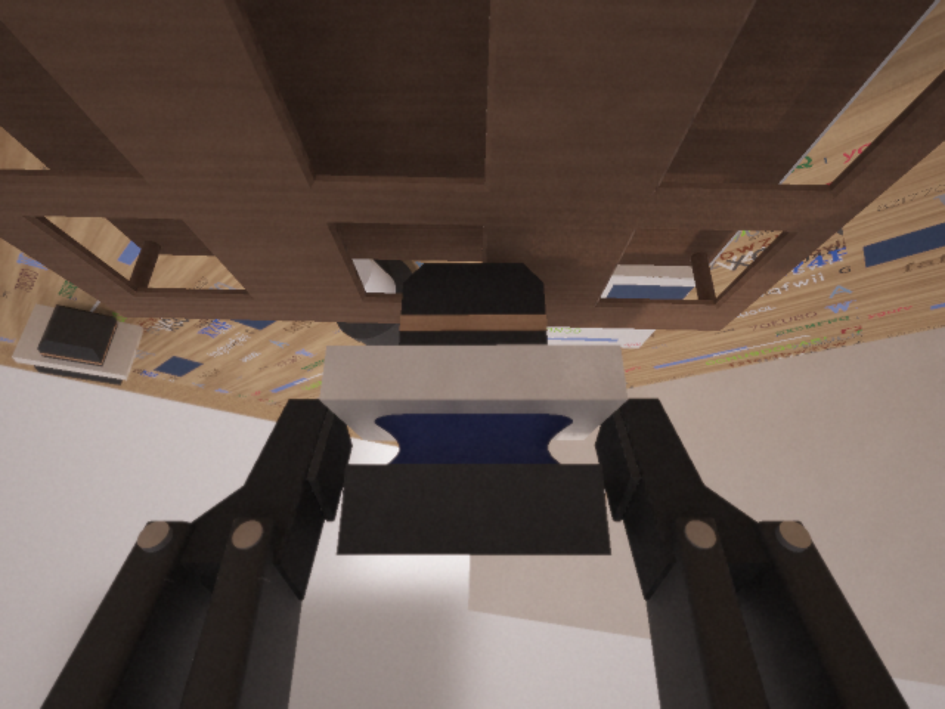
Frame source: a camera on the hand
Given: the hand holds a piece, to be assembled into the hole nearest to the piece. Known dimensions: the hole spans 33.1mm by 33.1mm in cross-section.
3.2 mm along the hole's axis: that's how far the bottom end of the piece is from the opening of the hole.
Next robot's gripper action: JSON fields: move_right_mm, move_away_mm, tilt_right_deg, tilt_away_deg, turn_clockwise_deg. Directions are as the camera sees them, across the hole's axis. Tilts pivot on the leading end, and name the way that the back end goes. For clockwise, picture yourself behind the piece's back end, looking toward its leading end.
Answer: {"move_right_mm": -14.7, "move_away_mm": -2.2, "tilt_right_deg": -2, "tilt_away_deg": 0, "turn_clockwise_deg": 0}
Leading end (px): (473, 288)
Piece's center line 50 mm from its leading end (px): (473, 491)
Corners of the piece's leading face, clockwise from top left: (424, 263), (522, 262), (514, 309), (432, 309)
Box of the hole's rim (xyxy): [331, 225, 483, 302]
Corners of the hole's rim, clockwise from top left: (331, 225), (483, 228), (480, 302), (365, 300)
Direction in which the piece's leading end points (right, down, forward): [0.00, -0.92, 0.38]
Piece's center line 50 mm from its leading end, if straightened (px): (467, 491)
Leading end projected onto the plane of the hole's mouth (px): (473, 277)
